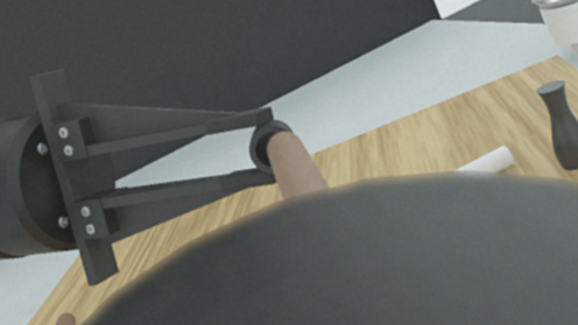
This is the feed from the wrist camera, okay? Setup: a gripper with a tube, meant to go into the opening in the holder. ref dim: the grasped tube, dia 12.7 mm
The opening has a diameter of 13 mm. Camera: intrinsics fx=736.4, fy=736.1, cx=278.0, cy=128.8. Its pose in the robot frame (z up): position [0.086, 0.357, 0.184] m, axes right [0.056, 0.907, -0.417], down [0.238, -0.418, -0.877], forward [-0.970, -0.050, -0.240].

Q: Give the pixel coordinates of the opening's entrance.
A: [272, 149]
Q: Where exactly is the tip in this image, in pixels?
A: [285, 149]
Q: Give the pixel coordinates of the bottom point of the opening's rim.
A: [272, 167]
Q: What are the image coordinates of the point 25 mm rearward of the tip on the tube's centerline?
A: [292, 164]
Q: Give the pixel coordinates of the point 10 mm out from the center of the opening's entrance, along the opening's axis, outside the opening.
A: [272, 153]
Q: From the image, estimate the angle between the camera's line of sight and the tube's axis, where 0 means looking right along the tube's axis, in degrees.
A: 12°
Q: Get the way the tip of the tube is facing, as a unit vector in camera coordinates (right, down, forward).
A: [-0.08, -0.16, 0.98]
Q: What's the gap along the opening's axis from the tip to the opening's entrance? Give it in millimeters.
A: Unclear from nearly end-on: about 0 to 27 mm. A look from the side would settle it.
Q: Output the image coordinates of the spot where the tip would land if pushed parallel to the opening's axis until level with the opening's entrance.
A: [284, 144]
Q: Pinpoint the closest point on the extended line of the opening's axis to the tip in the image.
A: [272, 154]
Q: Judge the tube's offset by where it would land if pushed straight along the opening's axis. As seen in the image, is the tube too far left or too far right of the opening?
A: Too far right
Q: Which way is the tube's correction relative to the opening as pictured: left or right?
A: Left
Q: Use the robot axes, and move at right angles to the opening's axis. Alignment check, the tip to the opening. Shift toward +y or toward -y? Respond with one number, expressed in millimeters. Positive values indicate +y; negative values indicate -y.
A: -4.9
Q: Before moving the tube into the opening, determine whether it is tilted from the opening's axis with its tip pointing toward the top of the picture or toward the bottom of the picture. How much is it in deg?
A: Up, 3°
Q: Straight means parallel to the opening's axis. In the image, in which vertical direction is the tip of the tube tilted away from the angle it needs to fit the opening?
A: Up
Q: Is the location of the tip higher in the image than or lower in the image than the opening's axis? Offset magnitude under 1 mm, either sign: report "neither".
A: Higher
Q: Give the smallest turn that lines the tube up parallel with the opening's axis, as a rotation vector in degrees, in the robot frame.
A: [0, -4, -3]
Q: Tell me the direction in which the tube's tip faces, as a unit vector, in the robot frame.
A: [-1.00, -0.05, -0.06]
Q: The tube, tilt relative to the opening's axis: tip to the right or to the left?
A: Left
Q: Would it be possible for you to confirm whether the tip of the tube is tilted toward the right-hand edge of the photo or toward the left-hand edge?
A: It is tilted toward the left-hand edge.
